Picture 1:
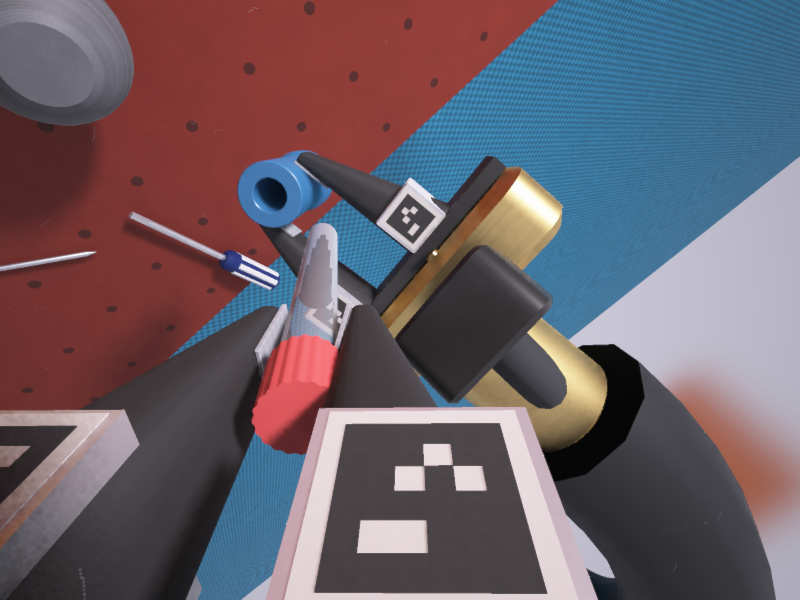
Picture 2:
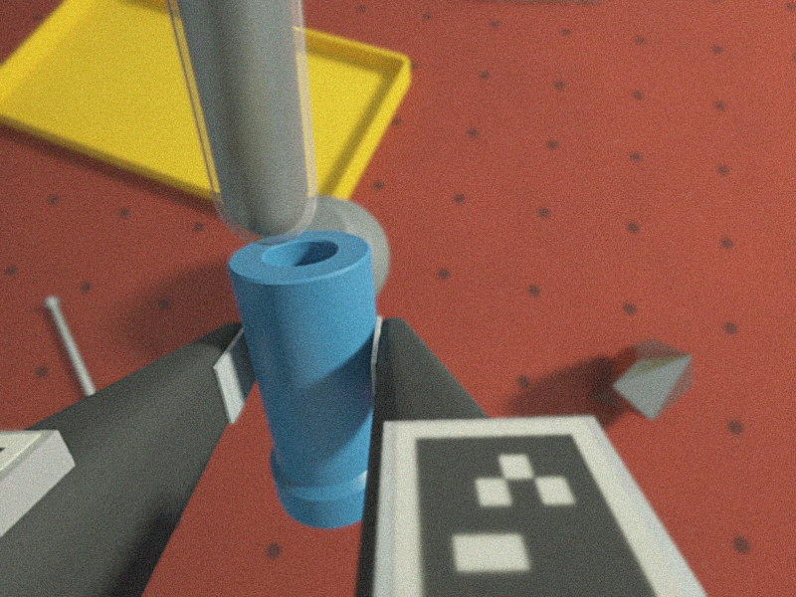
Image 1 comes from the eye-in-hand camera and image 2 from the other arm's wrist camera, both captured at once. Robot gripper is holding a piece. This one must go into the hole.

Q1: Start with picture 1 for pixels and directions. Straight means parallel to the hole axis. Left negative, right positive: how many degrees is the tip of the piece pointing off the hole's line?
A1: -9°

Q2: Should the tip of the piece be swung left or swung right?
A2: It should be swung right.

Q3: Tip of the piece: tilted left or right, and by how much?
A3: Left by 9°

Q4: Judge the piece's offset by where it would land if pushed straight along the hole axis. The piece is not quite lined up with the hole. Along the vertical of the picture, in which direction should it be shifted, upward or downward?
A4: Upward

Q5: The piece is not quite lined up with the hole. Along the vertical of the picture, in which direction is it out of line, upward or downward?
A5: Downward

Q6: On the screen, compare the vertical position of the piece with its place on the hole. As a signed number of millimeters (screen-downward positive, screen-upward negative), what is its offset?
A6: +10.4 mm

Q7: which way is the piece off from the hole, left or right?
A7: right
